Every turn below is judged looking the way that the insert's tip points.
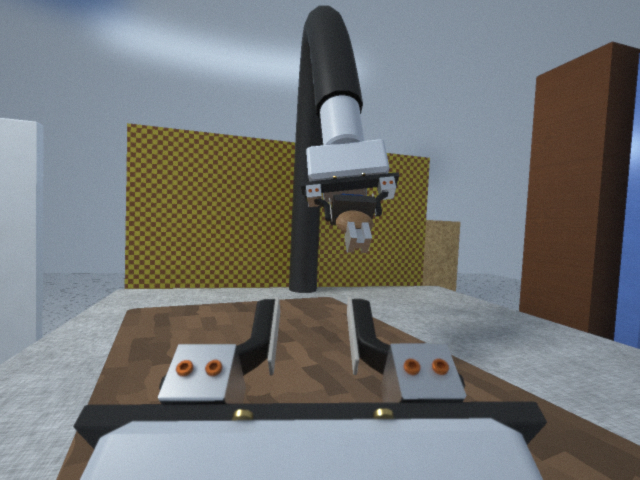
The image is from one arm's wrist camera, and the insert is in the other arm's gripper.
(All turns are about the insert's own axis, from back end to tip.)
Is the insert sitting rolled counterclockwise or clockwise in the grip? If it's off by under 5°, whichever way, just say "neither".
Counterclockwise
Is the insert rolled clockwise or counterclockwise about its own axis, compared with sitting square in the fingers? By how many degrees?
Counterclockwise, 11.3°
